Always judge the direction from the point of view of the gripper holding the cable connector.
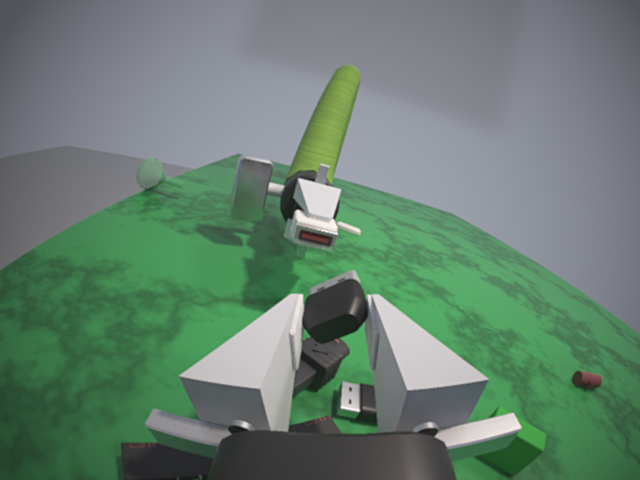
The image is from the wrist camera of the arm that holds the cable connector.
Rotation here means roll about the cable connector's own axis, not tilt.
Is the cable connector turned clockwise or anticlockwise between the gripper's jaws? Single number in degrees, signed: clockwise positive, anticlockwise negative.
-27
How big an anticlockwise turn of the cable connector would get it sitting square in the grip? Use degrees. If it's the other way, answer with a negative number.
-27
